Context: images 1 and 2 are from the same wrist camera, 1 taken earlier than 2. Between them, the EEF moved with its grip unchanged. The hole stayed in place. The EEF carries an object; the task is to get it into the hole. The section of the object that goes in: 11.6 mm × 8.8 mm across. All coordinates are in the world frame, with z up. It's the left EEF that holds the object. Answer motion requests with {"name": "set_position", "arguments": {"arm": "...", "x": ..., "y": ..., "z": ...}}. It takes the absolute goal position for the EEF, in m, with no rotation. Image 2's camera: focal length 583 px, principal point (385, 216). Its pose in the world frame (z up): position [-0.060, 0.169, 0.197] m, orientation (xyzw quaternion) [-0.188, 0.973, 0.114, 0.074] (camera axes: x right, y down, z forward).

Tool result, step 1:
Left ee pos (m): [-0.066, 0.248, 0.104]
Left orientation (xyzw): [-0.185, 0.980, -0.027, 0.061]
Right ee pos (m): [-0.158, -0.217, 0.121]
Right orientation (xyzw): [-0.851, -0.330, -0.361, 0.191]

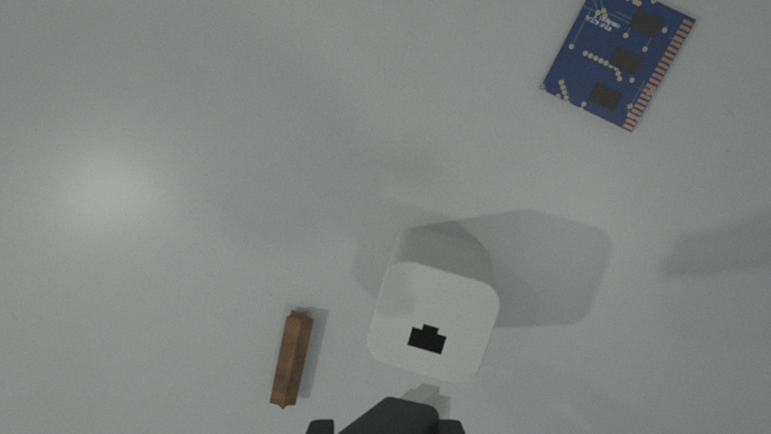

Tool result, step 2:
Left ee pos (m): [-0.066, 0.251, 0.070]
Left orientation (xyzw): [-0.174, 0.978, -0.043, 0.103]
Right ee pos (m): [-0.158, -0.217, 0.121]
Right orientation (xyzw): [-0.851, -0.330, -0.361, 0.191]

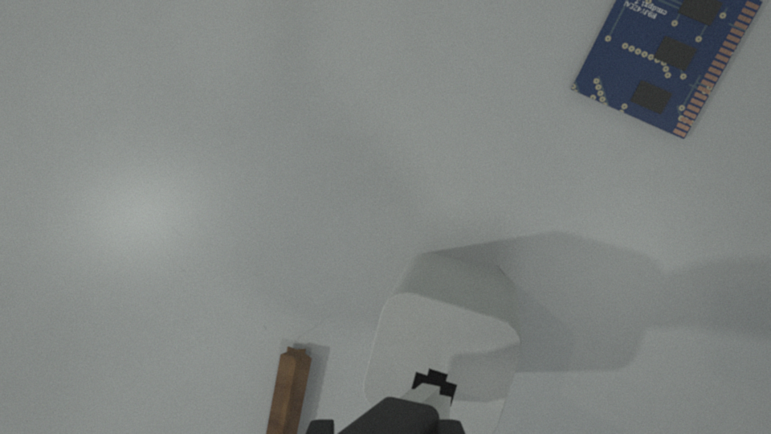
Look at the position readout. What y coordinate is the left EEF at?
0.251 m
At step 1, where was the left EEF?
[-0.066, 0.248, 0.104]
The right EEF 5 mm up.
{"name": "set_position", "arguments": {"arm": "right", "x": -0.158, "y": -0.217, "z": 0.126}}
